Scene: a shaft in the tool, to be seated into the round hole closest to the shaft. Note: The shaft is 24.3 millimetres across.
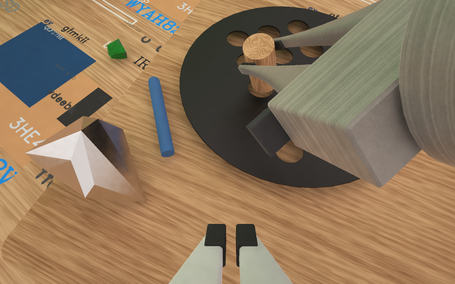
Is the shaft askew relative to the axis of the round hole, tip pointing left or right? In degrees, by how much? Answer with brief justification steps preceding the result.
Tip at [264, 81]
50 mm back along its center line: [258, 46]
If it were straight, that would be at [274, 37]
The difference has a component of 13.5 px left
At about 1.31 px/mm, that's 13.5 / 1.31 = 10.3 mm
Its top leans asin(10.3 / 50) = 12° that way, so its tip points right
Answer: right, 12°
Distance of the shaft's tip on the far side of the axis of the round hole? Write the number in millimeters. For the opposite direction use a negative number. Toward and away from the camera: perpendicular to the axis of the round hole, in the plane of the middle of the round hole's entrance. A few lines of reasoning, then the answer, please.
Tip at [264, 81], round hole at [260, 87]
Gap along the axis ≈ 11.4 mm
Pushed straight in, it lands at [262, 89]
Its miss has a component of 1.5 px towards the camera
Scale that way ≈ 0.81 px/mm
Offset = 1.5 / 0.81 = 1.9 mm
Answer: -1.9
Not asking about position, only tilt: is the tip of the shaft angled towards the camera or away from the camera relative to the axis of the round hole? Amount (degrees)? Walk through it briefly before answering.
Tip at [264, 81]
50 mm back along its center line: [258, 46]
If it were straight, that would be at [274, 37]
The difference has a component of 9.3 px towards the camera
At about 0.91 px/mm, that's 9.3 / 0.91 = 10.2 mm
Its top leans asin(10.2 / 50) = 12° that way, so its tip points away from the camera
Answer: away, 12°
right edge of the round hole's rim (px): [273, 89]
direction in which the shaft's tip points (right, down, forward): [0.21, 0.35, 0.91]
